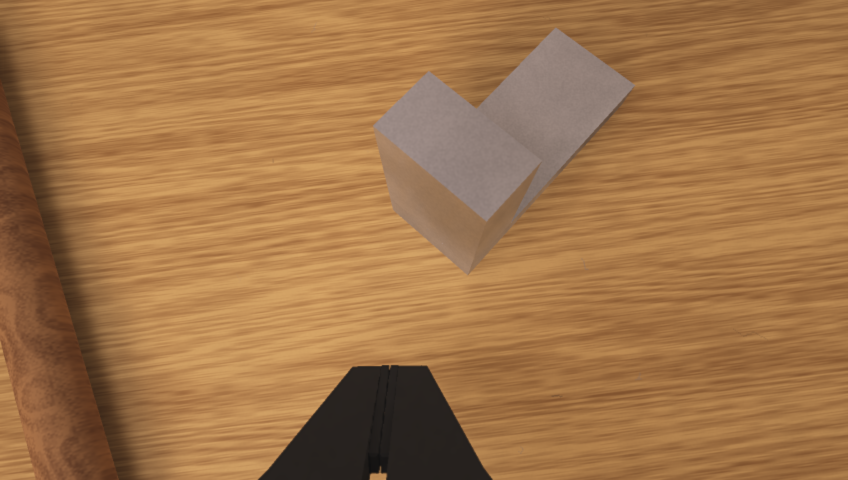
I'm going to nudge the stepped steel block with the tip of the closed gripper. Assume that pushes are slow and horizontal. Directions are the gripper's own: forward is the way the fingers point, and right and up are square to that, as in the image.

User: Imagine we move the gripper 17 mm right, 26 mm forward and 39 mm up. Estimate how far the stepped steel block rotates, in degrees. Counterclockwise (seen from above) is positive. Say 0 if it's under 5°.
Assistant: 0
